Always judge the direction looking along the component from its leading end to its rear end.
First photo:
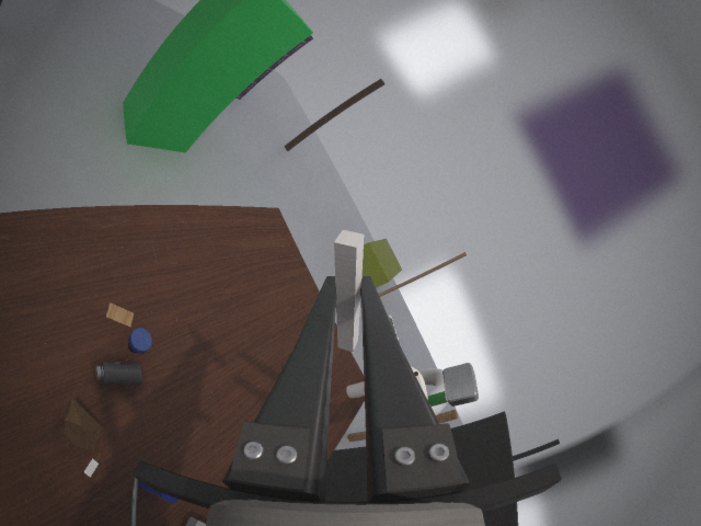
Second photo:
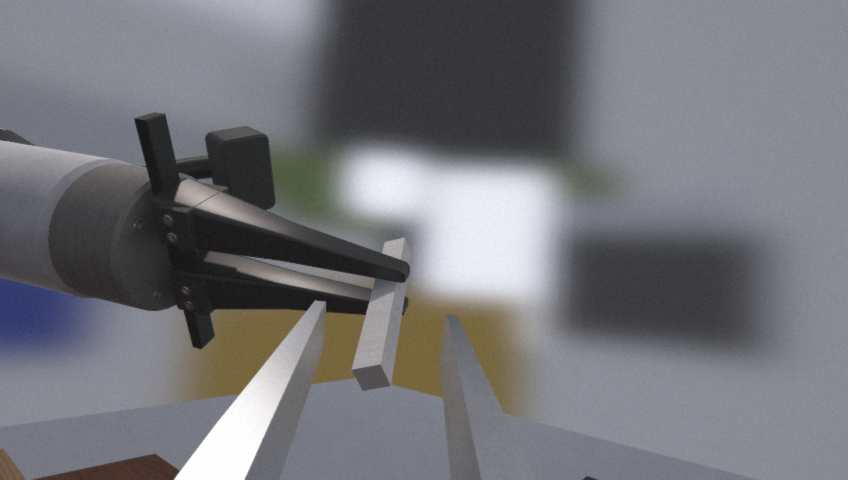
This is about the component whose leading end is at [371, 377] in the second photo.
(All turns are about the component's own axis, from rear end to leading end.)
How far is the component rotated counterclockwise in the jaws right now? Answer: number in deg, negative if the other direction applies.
20
